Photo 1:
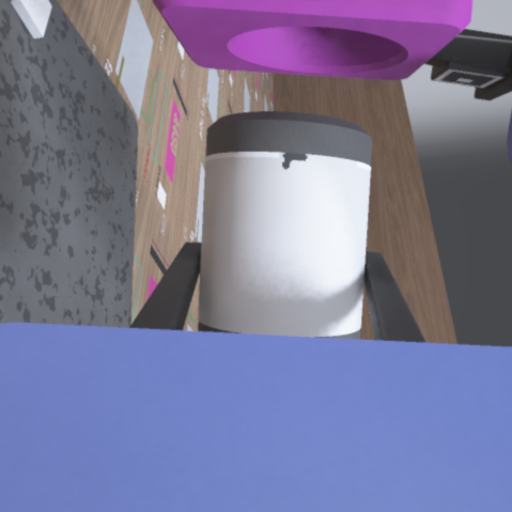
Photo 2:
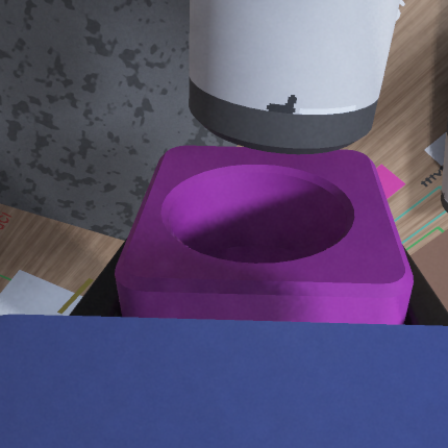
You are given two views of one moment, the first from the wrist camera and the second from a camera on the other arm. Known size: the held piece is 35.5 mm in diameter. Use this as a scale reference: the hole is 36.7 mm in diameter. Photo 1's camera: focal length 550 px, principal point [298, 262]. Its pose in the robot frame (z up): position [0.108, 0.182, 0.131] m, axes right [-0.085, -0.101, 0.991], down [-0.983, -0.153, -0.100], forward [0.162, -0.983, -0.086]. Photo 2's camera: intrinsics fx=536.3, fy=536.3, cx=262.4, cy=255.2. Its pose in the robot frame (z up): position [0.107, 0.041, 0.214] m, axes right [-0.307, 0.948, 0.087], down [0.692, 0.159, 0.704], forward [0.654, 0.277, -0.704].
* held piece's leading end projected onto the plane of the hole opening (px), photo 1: [294, 47]
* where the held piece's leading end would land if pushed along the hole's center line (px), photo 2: [277, 194]
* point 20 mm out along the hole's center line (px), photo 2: [259, 112]
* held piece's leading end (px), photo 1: [290, 127]
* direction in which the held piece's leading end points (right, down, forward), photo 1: [0.06, -1.00, -0.06]
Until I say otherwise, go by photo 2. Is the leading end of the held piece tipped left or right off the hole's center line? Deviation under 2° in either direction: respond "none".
left
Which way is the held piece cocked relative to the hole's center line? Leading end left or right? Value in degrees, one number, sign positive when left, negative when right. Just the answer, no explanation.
4
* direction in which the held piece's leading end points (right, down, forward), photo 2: [-0.09, 0.81, 0.58]
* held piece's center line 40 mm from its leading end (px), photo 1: [280, 310]
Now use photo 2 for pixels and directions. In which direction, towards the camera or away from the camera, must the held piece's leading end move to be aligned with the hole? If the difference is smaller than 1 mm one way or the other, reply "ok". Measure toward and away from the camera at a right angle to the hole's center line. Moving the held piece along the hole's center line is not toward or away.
towards
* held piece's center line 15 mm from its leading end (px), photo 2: [289, 39]
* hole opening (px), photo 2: [258, 206]
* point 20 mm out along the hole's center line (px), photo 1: [312, 146]
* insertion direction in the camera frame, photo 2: [-0.02, 0.81, 0.58]
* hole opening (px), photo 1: [317, 53]
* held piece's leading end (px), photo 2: [280, 119]
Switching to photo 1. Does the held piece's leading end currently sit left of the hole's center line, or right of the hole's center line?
left
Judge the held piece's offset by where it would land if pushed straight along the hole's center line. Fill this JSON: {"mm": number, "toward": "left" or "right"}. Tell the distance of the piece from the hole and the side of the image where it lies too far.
{"mm": 5.1, "toward": "left"}
